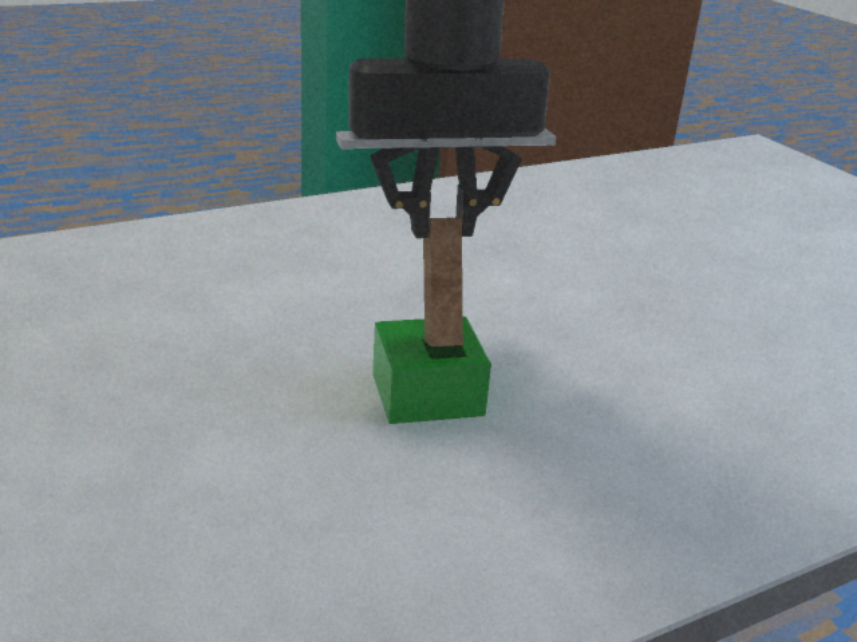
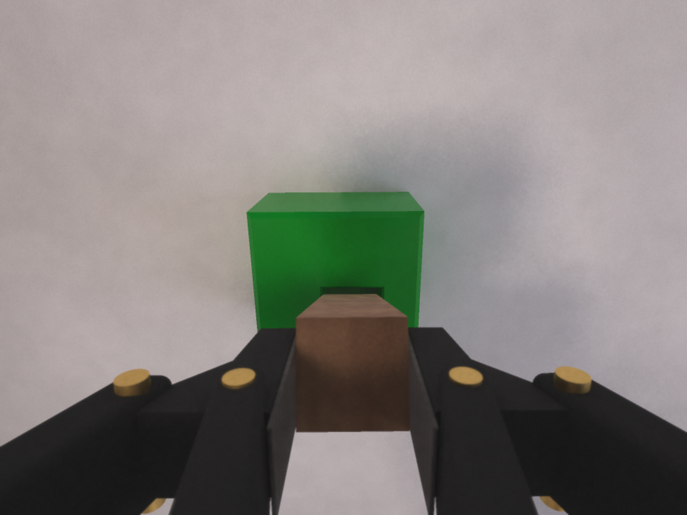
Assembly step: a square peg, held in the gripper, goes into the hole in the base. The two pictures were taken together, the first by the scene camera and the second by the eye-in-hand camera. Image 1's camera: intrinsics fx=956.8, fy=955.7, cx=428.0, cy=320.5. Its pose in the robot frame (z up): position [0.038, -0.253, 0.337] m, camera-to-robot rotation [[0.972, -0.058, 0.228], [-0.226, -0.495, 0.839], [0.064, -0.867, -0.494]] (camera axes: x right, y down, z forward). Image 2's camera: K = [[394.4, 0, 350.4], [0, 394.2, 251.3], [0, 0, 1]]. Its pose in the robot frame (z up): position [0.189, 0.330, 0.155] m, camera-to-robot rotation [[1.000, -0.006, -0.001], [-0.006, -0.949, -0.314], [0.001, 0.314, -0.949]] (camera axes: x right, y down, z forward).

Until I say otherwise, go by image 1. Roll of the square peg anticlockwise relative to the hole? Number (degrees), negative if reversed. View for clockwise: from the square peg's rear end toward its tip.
0.0

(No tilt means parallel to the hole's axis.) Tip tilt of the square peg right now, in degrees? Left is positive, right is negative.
-5.4°

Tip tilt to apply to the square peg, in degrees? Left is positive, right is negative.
+5.4°

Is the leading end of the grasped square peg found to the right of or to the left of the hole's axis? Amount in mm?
1 mm left

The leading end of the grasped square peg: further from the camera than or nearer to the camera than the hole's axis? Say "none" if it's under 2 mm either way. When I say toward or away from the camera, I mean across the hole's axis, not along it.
none

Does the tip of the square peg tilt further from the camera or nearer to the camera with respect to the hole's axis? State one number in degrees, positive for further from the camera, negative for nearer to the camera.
-20.8

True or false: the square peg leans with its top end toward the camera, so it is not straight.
False

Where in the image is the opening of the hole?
(444, 348)

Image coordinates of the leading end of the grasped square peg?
(443, 343)

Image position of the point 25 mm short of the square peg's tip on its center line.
(443, 304)

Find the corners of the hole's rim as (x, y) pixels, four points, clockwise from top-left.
(423, 340), (457, 338), (465, 356), (431, 358)

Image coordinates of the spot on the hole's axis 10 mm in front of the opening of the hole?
(445, 334)

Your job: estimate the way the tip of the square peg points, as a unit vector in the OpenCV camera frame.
[0.01, 0.99, 0.15]

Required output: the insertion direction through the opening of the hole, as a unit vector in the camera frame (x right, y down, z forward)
[-0.06, 0.87, 0.49]

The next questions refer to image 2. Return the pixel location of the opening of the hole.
(352, 315)

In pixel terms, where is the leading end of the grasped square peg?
(350, 320)

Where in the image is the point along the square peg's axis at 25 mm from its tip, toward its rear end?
(350, 330)

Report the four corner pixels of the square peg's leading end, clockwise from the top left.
(323, 294), (376, 294), (376, 347), (323, 347)

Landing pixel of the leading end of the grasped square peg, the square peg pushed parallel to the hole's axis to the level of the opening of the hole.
(350, 316)

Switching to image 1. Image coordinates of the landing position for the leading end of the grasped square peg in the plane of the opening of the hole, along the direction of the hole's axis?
(443, 348)

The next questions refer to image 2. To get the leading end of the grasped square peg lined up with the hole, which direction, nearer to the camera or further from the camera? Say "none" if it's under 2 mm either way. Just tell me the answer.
none

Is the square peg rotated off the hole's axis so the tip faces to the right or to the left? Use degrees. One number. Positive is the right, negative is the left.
-0.4
